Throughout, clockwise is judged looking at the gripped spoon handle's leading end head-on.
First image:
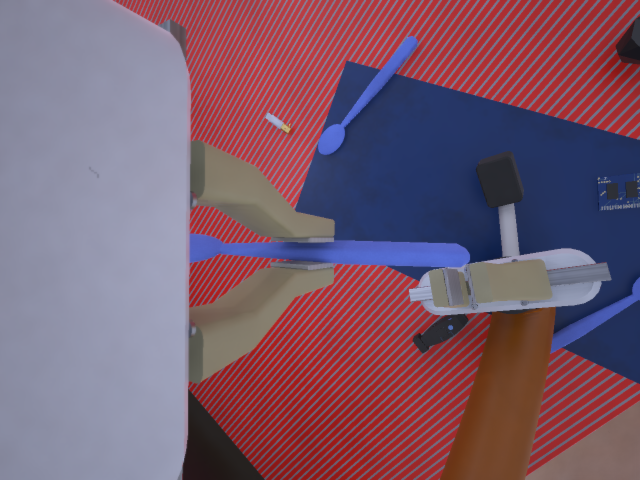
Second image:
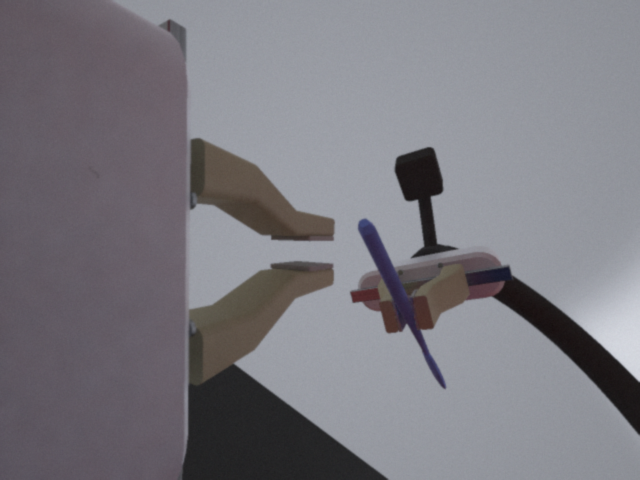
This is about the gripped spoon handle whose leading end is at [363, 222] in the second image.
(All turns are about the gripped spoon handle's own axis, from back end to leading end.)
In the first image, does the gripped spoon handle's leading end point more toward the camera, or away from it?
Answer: Away
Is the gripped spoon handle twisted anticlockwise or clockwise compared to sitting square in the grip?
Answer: Anticlockwise
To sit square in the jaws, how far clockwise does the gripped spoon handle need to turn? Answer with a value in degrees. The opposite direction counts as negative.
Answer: +27
